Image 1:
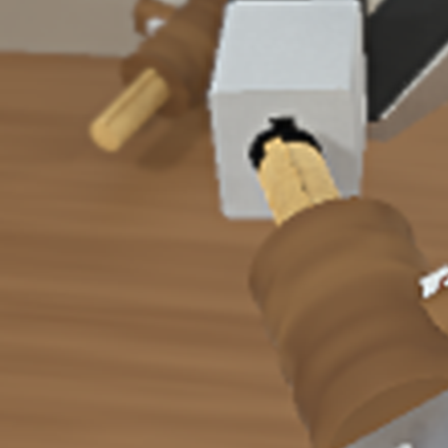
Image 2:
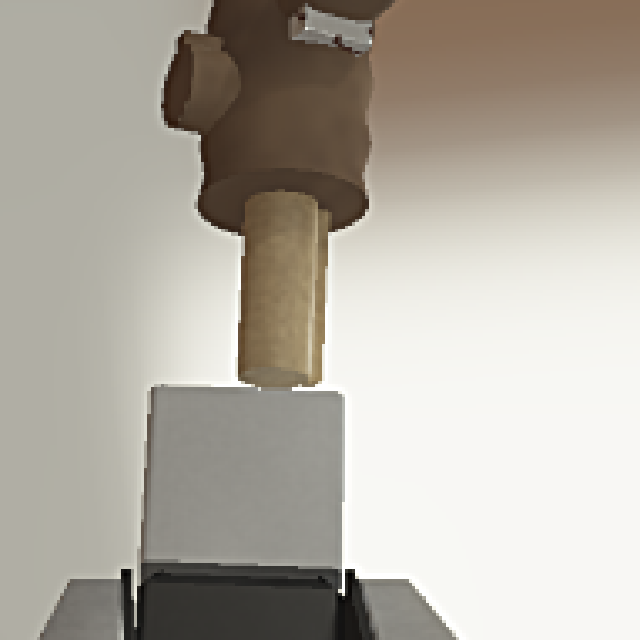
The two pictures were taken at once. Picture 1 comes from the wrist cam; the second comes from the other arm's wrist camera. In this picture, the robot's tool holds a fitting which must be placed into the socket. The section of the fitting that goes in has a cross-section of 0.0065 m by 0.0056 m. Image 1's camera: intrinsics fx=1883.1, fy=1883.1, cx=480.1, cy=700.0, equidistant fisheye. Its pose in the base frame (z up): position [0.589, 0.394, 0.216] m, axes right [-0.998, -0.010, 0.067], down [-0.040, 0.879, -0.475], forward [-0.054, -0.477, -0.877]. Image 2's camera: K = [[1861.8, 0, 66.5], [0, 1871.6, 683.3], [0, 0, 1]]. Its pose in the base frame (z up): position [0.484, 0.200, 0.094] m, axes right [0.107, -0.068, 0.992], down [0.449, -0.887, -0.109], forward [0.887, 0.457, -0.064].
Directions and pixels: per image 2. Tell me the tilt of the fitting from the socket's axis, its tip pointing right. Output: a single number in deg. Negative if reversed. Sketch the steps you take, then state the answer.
Tip at [273, 378]
20 mm back along its center line: [285, 122]
If it were straight, that would be at [279, 169]
The difference has a component of 4.5 px right
At about 12.98 px/mm, that's 4.5 / 12.98 = 0.3 mm
Its tail end leans asin(0.3 / 20) = 1° that way, so its tip points left
So: -1

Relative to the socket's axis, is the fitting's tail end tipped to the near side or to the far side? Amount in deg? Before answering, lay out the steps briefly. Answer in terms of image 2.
Tip at [273, 378]
20 mm back along its center line: [285, 122]
If it were straight, that would be at [279, 169]
The difference has a component of 58.0 px to the near side
At about 9.14 px/mm, that's 58.0 / 9.14 = 6.3 mm
Its tail end leans asin(6.3 / 20) = 18° that way, so its tip points to the far side
So: near side, 18 degrees

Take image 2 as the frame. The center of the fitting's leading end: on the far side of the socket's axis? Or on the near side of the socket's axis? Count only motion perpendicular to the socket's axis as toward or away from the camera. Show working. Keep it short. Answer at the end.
Image 2: tip at [273, 378], socket at [243, 436]
Image 1: tip at [290, 168], socket at [285, 155]
Let g be the gap along the axis, d the offset away from image 2's camera, and s the offset to the right in image 2
s ≈ 2.1 mm
In image 2 it looks 4.3 mm out along the axis: 0.83 g - 0.56 d + 0.01 s = 4.3
In image 1 it looks 0.5 mm across the axis (right is positive): -0.99 d - 0.13 s = 0.5
Solving: g = 4.6 mm, d = -0.8 mm
So: near side

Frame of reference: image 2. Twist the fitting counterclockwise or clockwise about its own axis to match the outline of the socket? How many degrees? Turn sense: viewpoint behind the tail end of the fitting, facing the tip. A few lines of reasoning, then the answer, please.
Across its tip, its midline runs from [233, 371] to [312, 385]
Matched to the socket, that would run from [229, 376] to [317, 380]
So it's rolled about 23° counterclockwise
So: clockwise, 23 degrees
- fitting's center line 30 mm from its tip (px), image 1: [393, 402]
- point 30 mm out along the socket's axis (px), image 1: [256, 396]
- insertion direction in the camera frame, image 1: [0.00, -0.80, 0.60]
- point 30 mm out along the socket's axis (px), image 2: [254, 125]
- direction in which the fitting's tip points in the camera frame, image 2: [-0.06, 0.99, -0.14]
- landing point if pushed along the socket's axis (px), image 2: [272, 430]
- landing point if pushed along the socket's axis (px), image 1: [294, 136]

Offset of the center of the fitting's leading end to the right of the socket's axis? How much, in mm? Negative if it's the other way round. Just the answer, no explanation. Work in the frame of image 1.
0.5

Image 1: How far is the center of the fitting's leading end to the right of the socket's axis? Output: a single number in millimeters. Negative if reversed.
0.5
